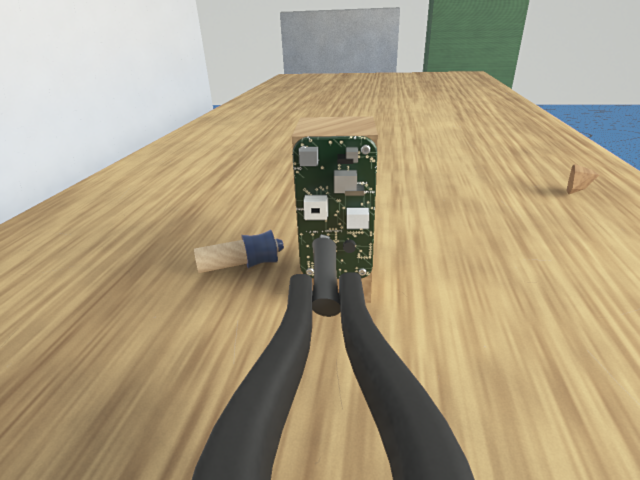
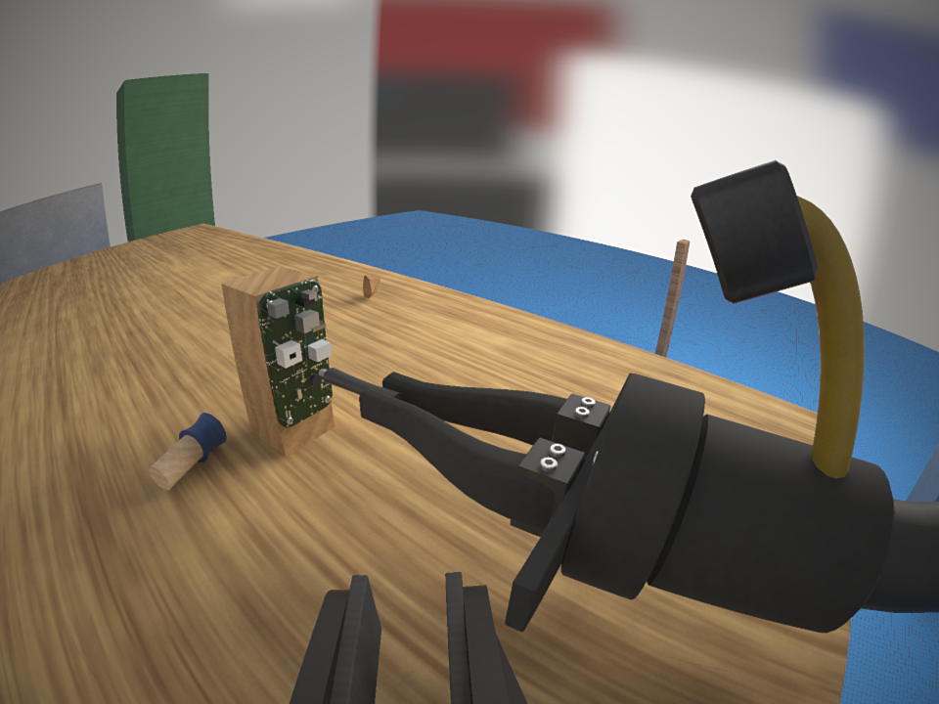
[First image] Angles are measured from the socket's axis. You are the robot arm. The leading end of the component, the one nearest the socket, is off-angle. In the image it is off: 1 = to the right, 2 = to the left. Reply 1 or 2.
2
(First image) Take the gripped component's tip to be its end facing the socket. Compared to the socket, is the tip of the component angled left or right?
Left.
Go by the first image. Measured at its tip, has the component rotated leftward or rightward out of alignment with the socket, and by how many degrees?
Leftward, 4°
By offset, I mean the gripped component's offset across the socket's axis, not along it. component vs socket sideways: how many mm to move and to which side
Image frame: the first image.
5.5 mm, left
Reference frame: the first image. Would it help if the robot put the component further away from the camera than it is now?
No
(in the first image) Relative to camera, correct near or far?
Near
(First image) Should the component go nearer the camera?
Yes
